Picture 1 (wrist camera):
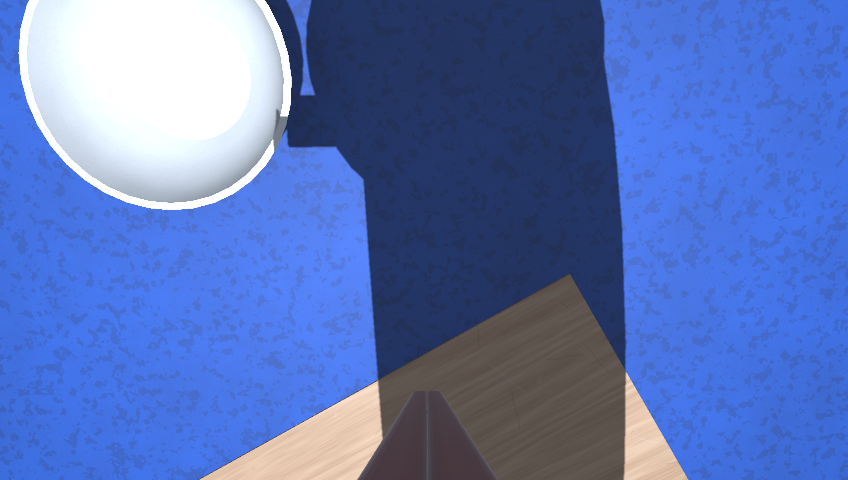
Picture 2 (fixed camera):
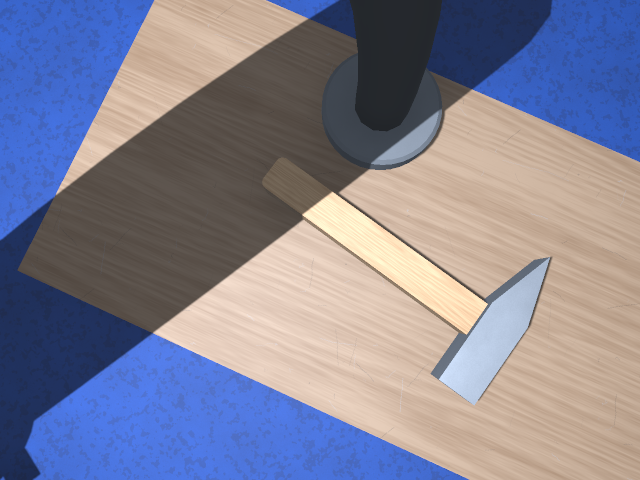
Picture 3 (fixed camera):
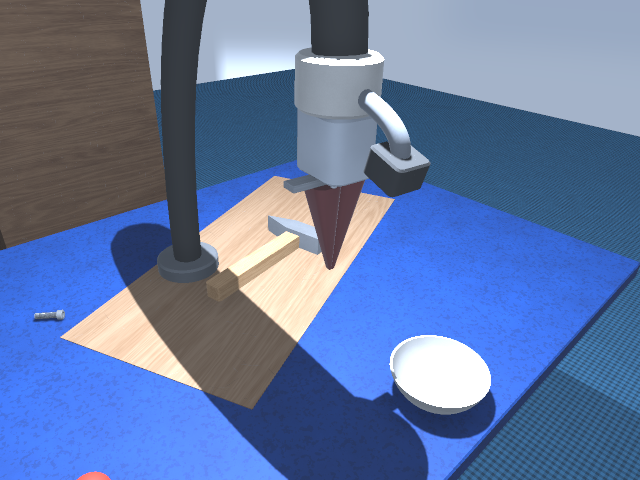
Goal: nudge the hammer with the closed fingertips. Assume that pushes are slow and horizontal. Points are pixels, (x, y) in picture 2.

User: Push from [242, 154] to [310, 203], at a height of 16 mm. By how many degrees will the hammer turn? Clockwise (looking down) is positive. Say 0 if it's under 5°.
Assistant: 0
